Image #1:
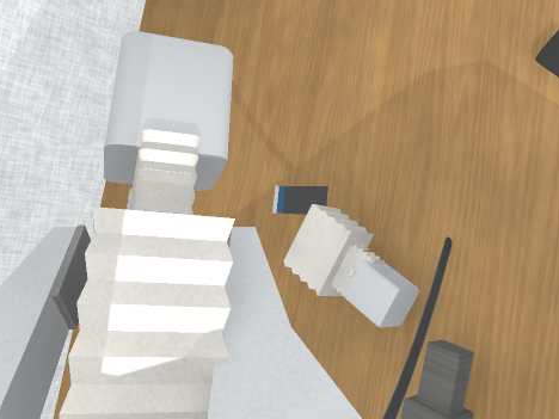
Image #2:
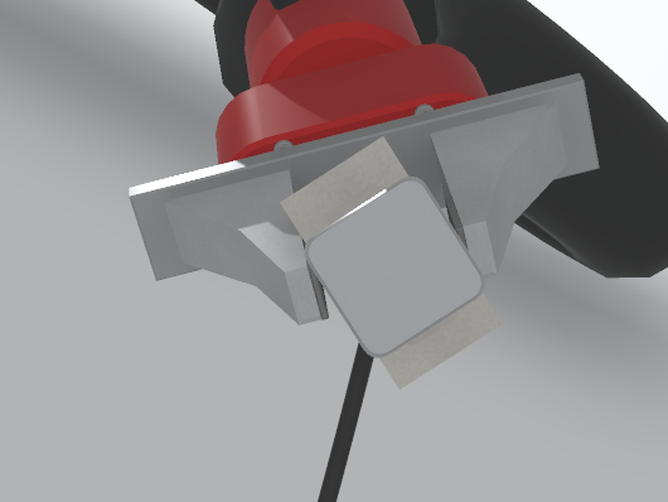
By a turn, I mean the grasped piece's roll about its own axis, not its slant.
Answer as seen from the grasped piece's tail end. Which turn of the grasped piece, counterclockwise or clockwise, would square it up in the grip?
Counterclockwise
